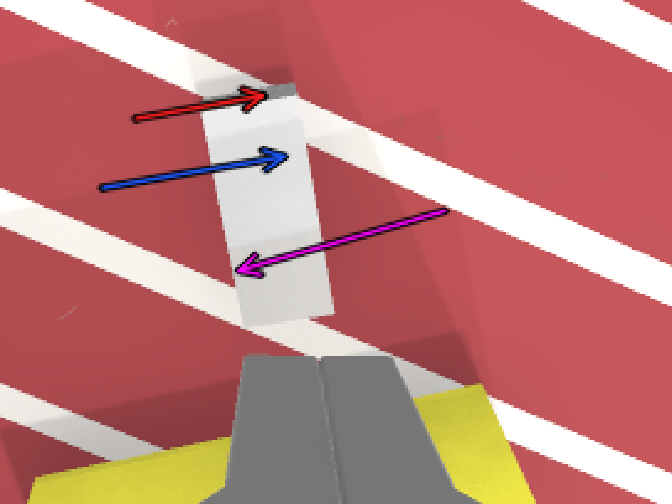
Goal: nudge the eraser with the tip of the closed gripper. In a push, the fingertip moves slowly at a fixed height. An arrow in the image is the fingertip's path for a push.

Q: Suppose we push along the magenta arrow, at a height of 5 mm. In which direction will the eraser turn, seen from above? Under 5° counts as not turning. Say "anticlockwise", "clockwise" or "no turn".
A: clockwise
